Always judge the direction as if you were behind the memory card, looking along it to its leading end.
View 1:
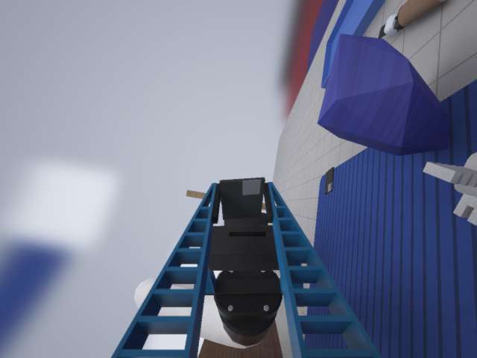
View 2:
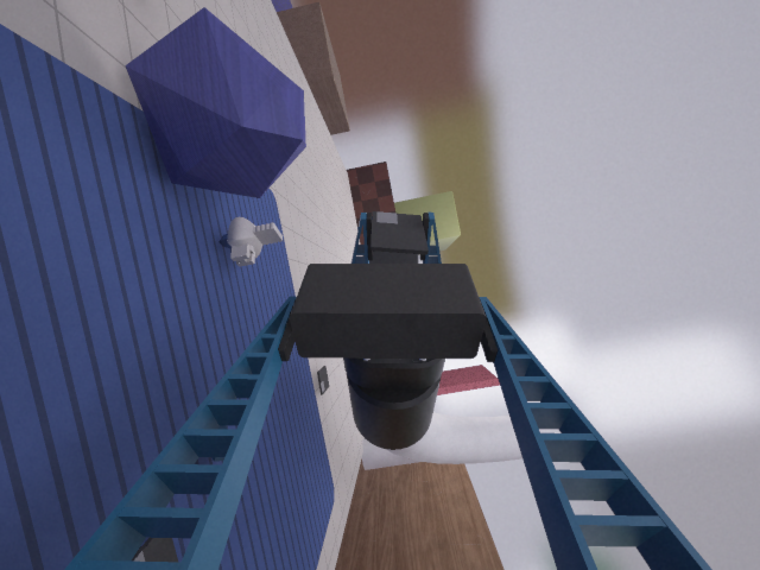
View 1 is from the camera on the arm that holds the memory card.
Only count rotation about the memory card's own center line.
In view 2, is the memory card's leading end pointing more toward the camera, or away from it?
toward

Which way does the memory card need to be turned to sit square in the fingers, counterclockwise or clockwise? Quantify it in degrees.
6° clockwise
